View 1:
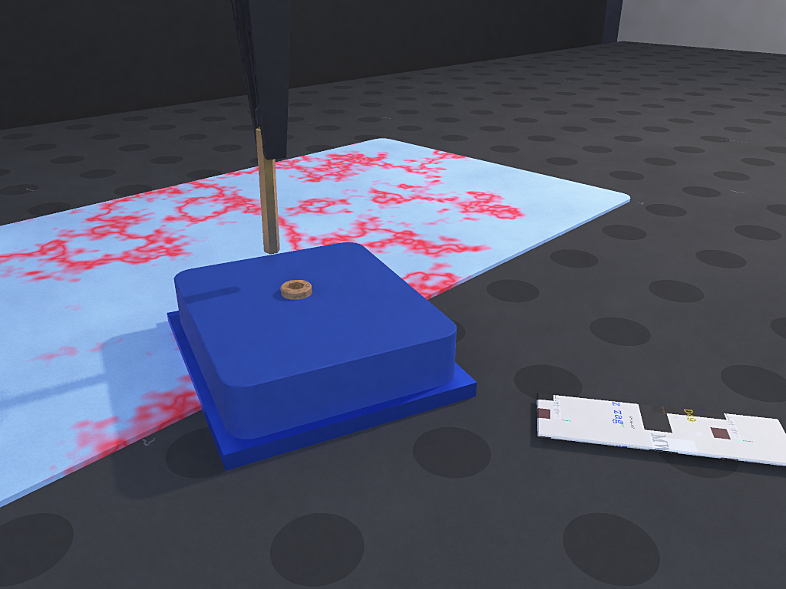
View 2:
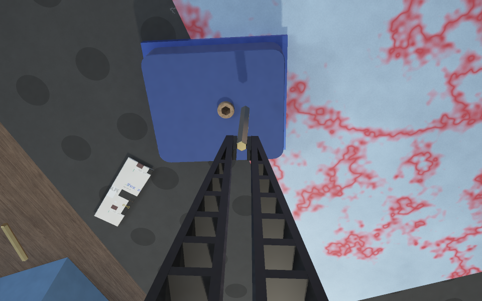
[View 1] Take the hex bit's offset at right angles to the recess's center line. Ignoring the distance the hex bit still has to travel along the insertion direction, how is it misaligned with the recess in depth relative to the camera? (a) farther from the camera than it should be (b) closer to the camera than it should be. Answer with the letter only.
a

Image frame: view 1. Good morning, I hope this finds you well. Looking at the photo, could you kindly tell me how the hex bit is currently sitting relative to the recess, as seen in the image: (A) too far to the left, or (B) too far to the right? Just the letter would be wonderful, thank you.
A

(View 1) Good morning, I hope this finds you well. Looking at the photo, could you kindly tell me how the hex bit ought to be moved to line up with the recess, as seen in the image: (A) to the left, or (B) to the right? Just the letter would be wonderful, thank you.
B

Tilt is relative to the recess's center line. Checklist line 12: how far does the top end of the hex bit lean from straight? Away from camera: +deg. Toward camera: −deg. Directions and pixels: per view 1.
-2°

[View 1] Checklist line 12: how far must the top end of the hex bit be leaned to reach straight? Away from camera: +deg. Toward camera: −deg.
2°

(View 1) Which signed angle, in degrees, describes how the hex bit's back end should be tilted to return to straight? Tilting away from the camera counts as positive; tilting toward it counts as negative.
+2°
